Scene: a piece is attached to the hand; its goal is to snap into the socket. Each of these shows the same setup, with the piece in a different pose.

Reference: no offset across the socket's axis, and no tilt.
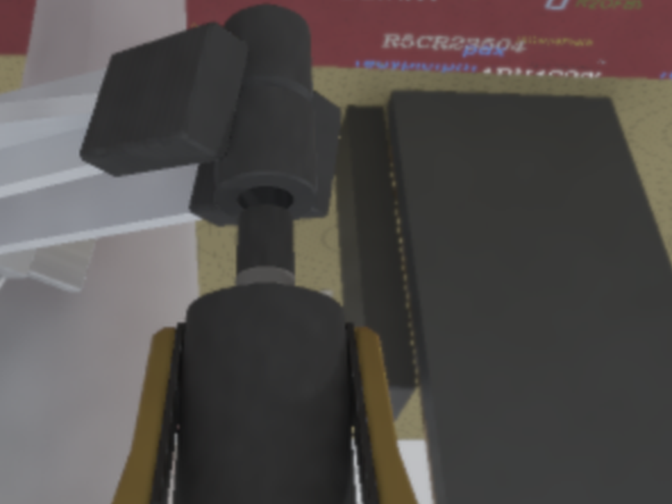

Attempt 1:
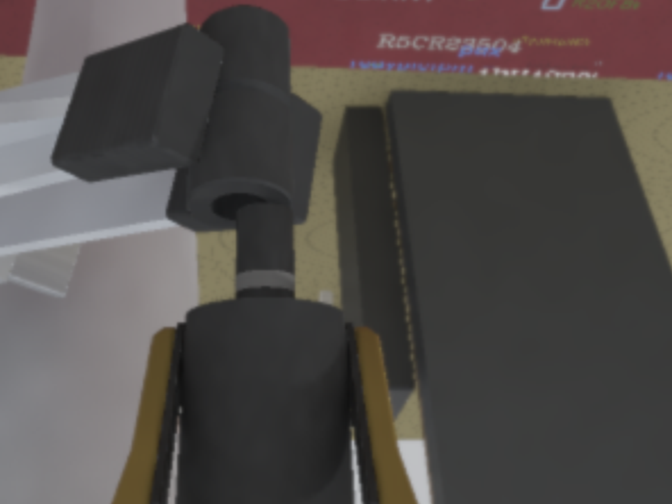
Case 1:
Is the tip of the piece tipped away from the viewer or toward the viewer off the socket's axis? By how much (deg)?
Toward, 8.2 deg
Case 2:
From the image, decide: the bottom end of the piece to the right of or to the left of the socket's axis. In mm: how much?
Right, 3.5 mm

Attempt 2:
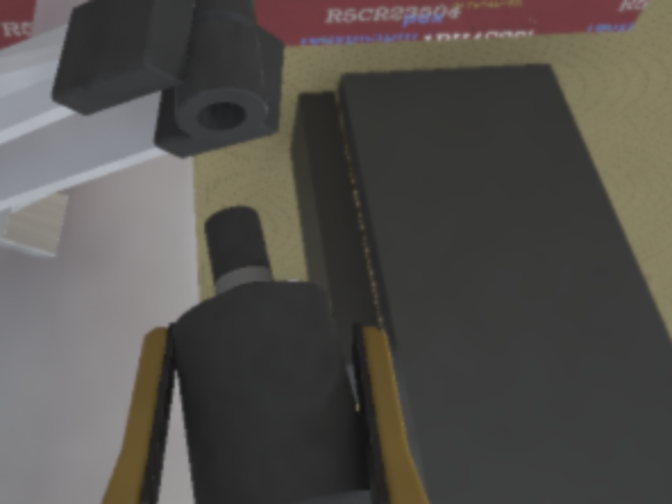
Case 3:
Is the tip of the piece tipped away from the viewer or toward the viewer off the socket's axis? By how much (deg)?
Toward, 0.2 deg
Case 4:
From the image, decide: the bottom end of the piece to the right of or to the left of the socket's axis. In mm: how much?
Right, 0.2 mm
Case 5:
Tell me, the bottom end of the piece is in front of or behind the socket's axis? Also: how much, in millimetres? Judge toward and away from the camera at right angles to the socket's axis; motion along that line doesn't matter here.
In front, 4.9 mm

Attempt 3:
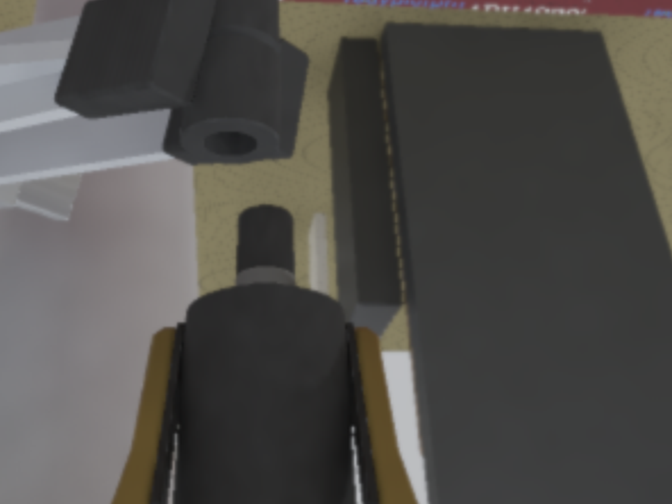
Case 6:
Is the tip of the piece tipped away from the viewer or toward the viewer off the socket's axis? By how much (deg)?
Away, 5.0 deg
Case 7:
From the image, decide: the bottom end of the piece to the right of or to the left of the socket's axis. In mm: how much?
Right, 5.4 mm
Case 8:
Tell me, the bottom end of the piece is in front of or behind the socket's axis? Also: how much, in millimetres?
In front, 0.3 mm

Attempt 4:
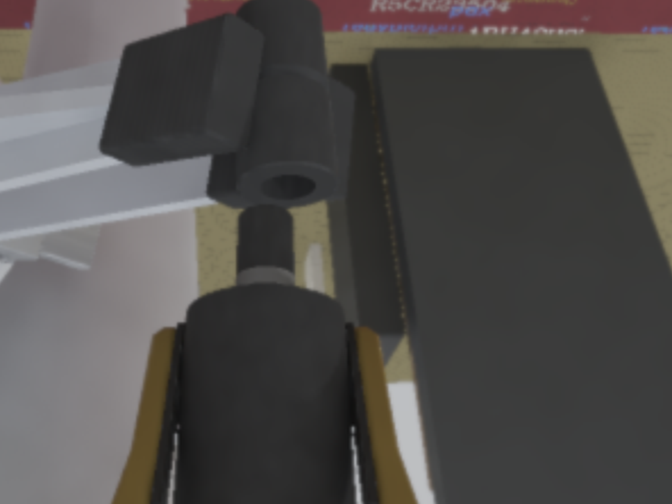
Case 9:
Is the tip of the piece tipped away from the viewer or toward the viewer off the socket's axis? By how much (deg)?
Away, 3.0 deg
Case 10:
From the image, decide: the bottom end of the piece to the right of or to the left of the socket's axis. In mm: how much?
Left, 3.4 mm
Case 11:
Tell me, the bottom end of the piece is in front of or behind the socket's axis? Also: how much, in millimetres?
In front, 0.6 mm

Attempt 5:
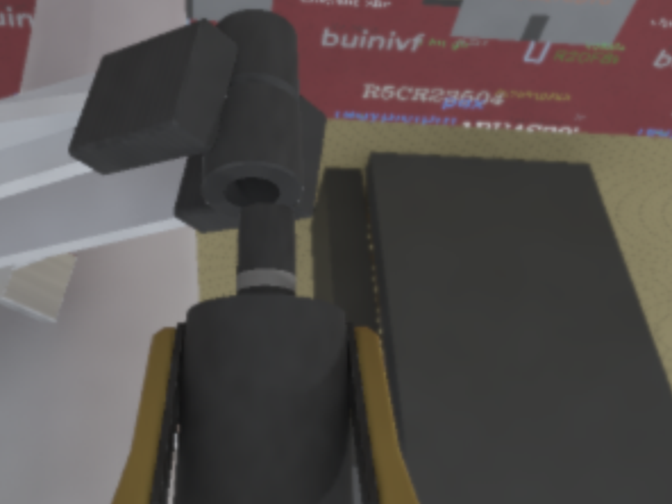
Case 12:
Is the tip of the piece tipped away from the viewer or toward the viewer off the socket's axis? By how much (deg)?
Toward, 10.8 deg
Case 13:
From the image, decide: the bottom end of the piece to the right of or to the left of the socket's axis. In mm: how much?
Right, 2.2 mm
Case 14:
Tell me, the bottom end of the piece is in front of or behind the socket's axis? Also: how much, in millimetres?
In front, 2.4 mm

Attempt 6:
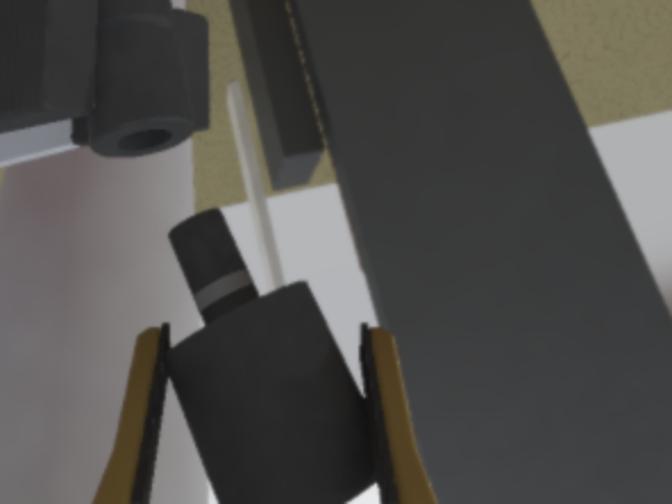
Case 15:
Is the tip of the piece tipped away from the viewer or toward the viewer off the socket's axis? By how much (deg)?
Away, 1.2 deg
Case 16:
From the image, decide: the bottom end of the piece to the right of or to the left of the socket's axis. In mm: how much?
Right, 4.9 mm
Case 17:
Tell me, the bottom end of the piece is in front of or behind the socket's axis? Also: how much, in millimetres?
Behind, 0.1 mm

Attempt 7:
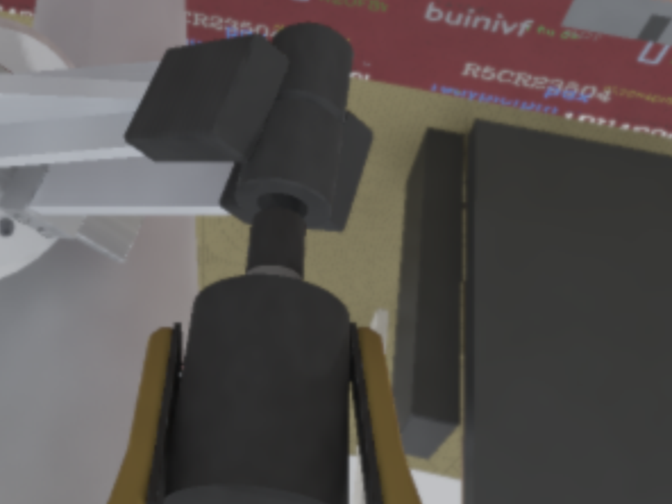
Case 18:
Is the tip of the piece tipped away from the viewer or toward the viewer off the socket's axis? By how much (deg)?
Away, 6.6 deg
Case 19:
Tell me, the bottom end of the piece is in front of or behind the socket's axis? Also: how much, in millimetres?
In front, 5.9 mm
